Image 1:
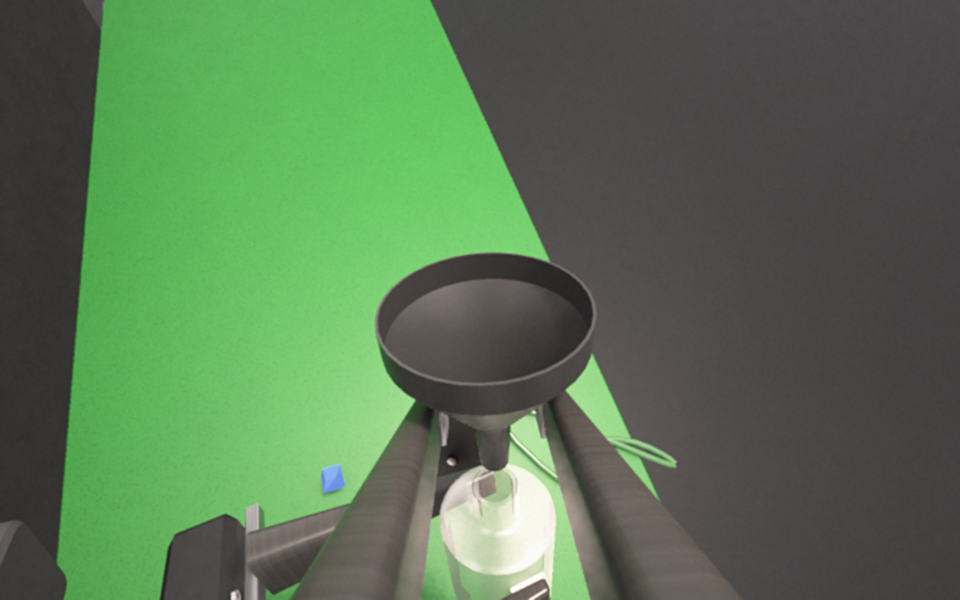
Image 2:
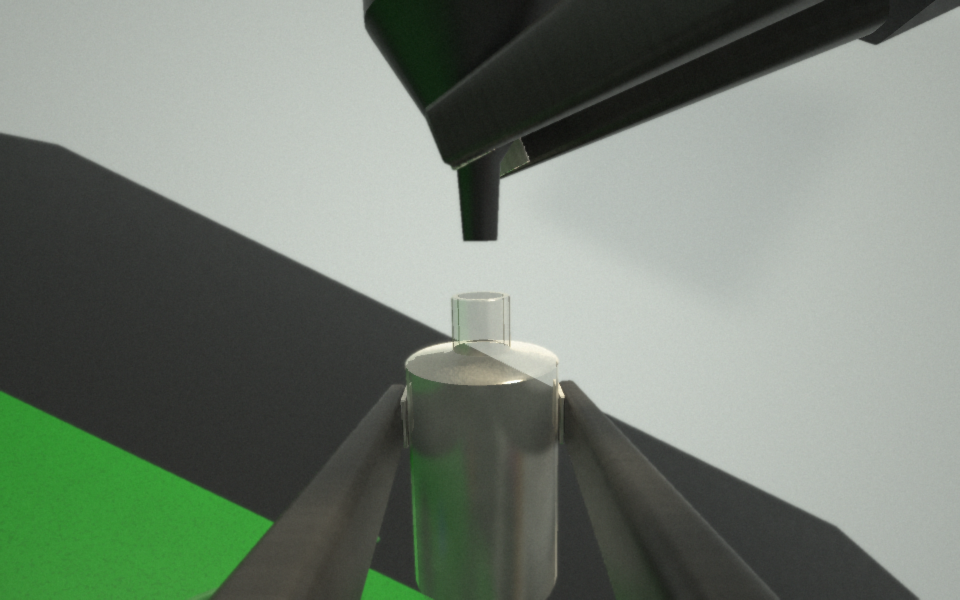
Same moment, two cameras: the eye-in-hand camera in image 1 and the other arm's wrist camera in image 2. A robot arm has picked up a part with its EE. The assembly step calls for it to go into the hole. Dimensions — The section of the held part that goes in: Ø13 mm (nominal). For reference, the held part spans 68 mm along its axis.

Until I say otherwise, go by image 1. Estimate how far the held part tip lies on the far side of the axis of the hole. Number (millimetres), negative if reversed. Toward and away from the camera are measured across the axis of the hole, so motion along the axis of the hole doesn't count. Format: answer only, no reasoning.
0.0
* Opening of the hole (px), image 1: (495, 485)
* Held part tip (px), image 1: (494, 458)
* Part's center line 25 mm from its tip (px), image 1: (491, 412)
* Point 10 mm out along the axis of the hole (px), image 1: (493, 469)
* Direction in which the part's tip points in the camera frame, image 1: [0.06, 0.82, 0.58]
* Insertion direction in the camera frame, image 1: [0.06, 0.81, 0.58]
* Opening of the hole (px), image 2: (480, 295)
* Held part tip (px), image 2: (480, 240)
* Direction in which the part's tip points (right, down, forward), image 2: [0.03, 0.99, 0.16]
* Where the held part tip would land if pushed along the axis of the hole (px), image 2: (481, 295)
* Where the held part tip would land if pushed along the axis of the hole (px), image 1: (496, 485)
